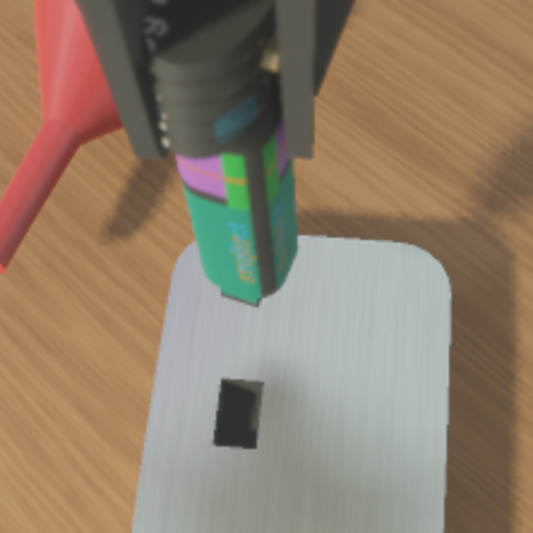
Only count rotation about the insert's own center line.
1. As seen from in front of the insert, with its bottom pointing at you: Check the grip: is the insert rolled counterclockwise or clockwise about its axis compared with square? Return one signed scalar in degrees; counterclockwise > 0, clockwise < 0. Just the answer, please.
19

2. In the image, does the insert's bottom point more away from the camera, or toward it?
Away
